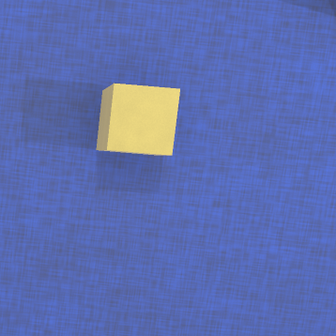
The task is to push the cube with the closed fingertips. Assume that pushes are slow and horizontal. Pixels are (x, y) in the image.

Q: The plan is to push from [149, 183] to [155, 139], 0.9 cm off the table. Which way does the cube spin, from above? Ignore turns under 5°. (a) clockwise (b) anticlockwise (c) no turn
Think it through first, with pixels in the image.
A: In the image, it goes mostly up.
The center of mass is at [135, 121]. Projected to the push's height, it's at [131, 122].
The push's line passes right of the center of mass.
Pushing up, right of the center of mass, turns it counterclockwise.
Answer: b
